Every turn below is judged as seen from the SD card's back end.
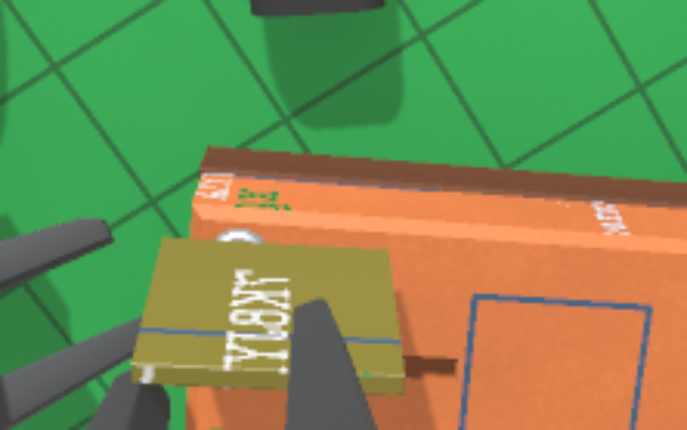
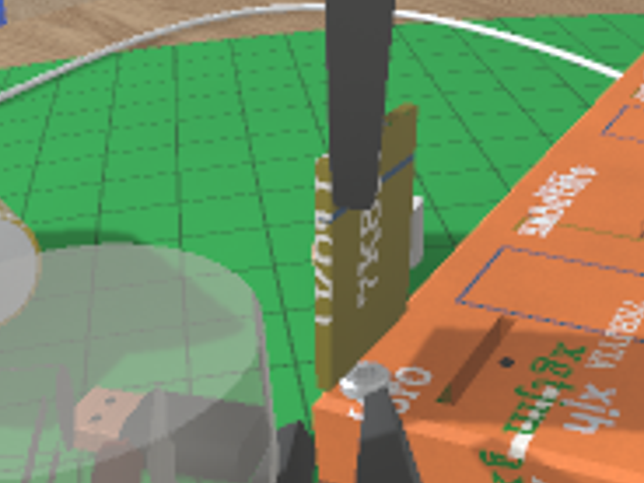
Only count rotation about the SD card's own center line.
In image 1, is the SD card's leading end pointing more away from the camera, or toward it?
Away
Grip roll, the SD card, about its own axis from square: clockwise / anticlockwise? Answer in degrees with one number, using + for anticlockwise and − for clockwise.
-26
